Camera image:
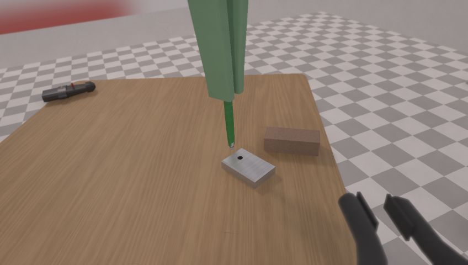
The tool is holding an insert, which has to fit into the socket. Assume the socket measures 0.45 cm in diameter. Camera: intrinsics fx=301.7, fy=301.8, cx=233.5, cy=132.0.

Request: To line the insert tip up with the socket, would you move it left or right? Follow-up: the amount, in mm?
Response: Right, 7 mm
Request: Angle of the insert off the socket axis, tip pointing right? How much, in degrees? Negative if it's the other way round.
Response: 0
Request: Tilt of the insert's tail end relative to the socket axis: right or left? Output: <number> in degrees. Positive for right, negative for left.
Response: 0
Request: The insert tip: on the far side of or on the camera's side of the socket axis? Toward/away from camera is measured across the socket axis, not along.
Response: Far side
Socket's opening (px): x=240, y=157
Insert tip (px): x=231, y=148
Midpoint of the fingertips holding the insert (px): x=226, y=93
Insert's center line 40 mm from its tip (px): x=228, y=110
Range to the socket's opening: 26.2 cm
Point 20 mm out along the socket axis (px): x=238, y=138
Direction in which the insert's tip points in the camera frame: [0.06, 0.83, 0.56]
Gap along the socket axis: 1 mm
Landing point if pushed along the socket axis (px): x=231, y=149
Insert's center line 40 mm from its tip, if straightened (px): x=228, y=110
